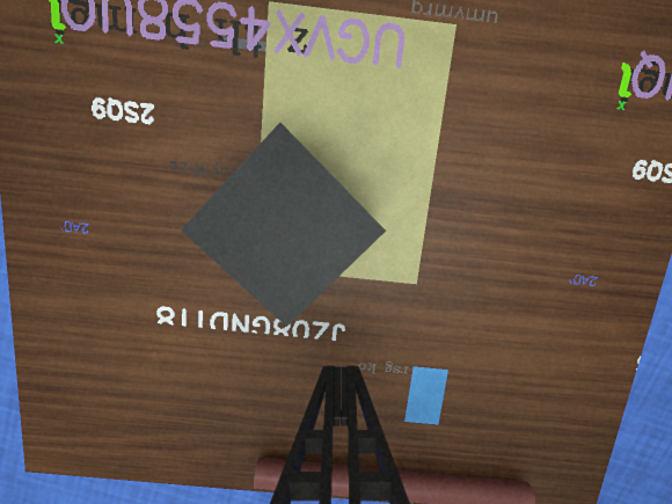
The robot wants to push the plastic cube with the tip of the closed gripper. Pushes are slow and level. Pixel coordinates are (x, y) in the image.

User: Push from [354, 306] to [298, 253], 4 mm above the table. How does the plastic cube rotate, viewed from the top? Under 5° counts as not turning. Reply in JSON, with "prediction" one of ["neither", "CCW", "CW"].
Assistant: {"prediction": "CW"}
